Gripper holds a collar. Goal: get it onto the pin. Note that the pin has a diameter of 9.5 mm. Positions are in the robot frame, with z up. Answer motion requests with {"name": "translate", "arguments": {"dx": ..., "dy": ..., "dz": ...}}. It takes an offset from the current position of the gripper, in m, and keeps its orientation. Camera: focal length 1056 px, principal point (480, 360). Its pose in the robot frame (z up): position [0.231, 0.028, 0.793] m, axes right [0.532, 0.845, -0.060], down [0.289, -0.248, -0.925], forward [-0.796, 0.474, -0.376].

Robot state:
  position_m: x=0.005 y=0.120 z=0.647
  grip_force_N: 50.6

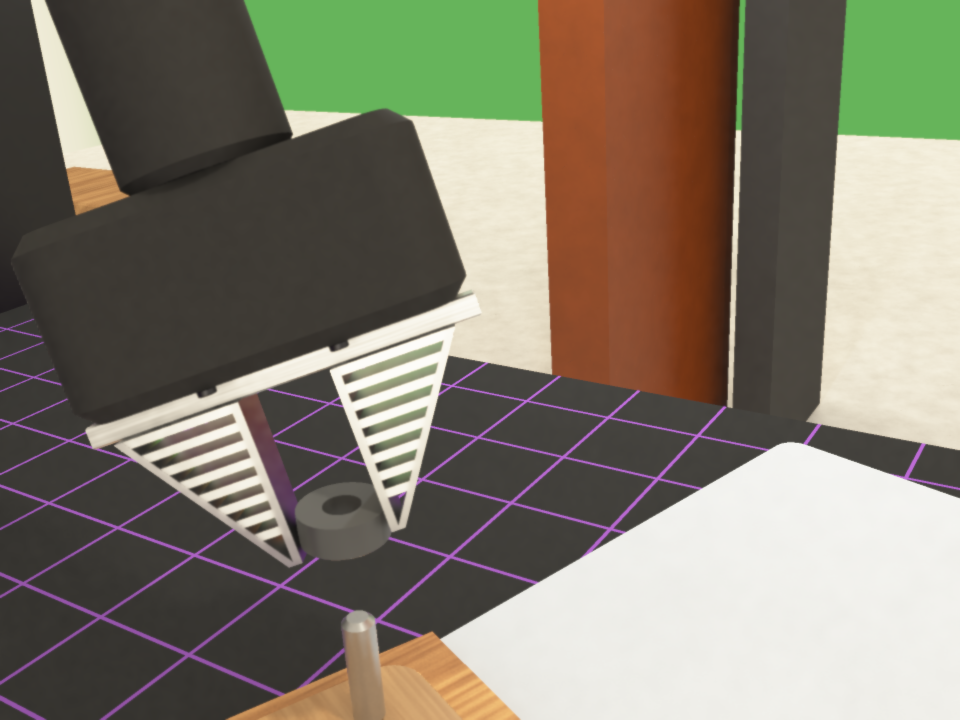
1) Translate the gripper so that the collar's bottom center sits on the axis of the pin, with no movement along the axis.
{"name": "translate", "arguments": {"dx": -0.004, "dy": 0.002, "dz": 0.000}}
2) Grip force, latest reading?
50.6 N
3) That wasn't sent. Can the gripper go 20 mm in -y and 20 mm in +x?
{"name": "translate", "arguments": {"dx": 0.020, "dy": -0.020, "dz": 0.000}}
